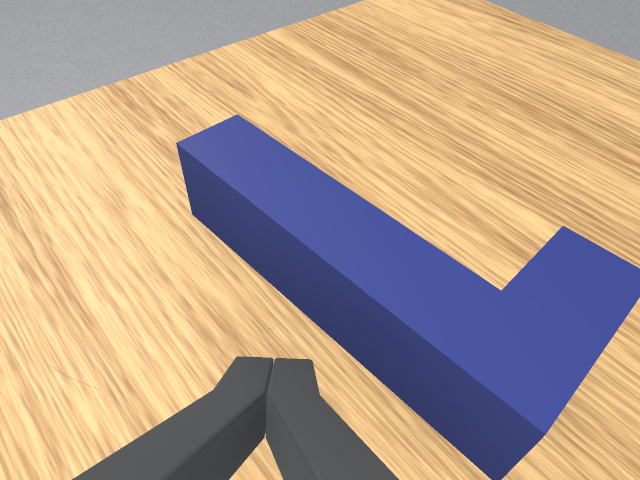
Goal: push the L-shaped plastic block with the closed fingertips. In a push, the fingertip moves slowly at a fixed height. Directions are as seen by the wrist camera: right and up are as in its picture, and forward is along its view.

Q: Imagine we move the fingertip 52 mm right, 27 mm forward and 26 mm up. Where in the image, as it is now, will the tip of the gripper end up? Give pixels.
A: (444, 271)

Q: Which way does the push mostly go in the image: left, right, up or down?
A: right

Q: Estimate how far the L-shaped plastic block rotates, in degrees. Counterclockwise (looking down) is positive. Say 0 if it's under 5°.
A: 32
